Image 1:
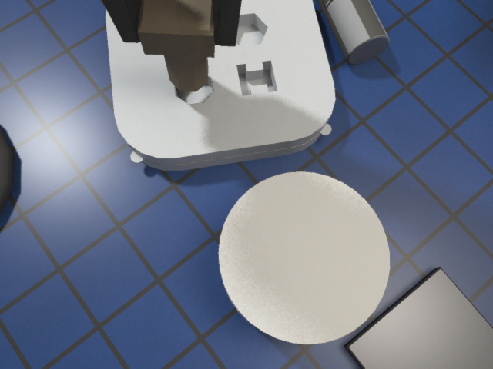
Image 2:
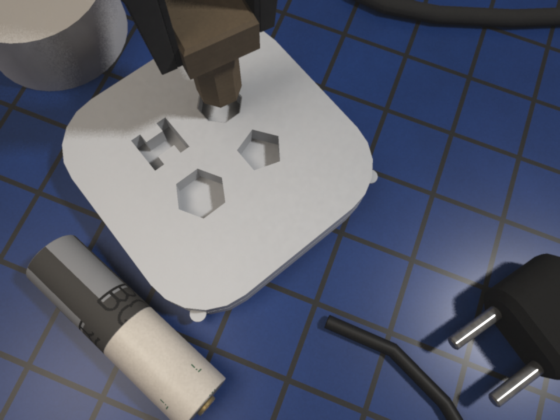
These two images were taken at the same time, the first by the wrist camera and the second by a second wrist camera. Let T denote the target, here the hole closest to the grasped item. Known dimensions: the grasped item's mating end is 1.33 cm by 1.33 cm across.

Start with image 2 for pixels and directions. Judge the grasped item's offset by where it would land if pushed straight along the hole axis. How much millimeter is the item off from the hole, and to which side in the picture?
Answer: 0.7 mm to the right
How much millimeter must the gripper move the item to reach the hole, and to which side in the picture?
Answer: 0.7 mm to the left
